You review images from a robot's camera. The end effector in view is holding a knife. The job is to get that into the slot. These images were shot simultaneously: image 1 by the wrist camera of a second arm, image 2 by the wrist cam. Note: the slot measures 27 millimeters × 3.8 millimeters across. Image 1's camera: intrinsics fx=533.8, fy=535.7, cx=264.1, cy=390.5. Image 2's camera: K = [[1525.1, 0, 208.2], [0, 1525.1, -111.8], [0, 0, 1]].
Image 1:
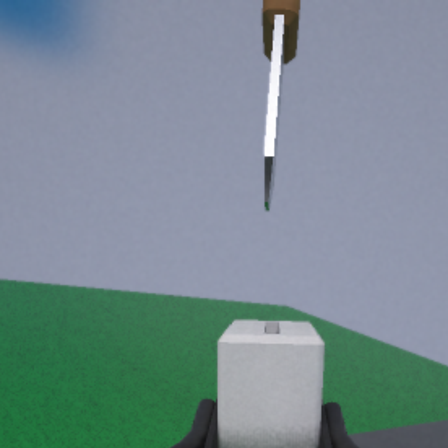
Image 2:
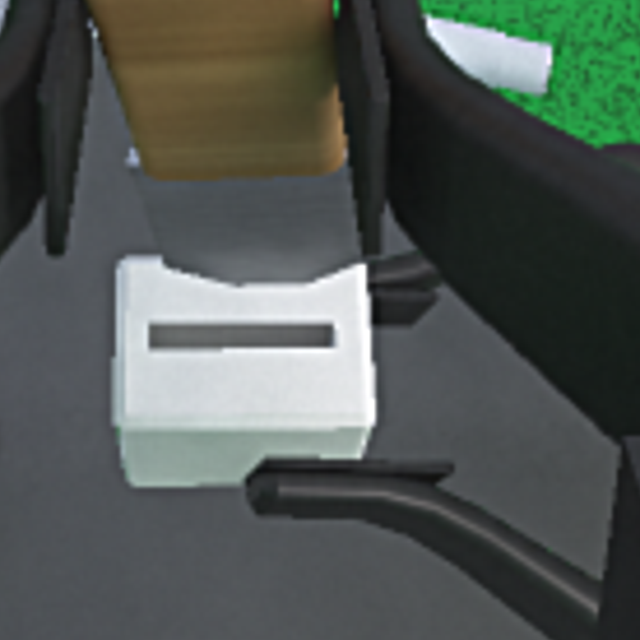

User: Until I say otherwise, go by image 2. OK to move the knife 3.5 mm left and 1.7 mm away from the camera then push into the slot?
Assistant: No. Tilt the knife's tail end 7° right and 3° toward the camera, pivoting on its tip. Then make that move, and guide it straight in.
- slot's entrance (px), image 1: x=272, y=327
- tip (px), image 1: x=266, y=206
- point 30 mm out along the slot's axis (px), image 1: x=275, y=206
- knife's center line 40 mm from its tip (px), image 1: x=280, y=31
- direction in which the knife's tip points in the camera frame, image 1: [-0.08, 0.99, 0.12]
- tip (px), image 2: x=271, y=281
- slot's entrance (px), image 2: x=241, y=335
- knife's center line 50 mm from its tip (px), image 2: x=231, y=93
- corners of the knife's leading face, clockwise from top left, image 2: x=235, y=279, x=308, y=276, x=309, y=283, x=235, y=286
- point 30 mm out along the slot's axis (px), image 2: x=245, y=265
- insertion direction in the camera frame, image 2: [0.00, 0.54, 0.84]
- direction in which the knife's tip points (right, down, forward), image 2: [0.11, 0.59, 0.80]
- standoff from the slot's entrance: 29.7 mm
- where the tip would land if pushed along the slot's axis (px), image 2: x=265, y=349
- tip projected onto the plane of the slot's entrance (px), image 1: x=264, y=328
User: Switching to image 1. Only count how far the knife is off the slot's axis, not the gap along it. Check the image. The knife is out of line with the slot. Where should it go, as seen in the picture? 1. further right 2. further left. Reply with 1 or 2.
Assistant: 1
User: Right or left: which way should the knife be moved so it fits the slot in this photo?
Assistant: right
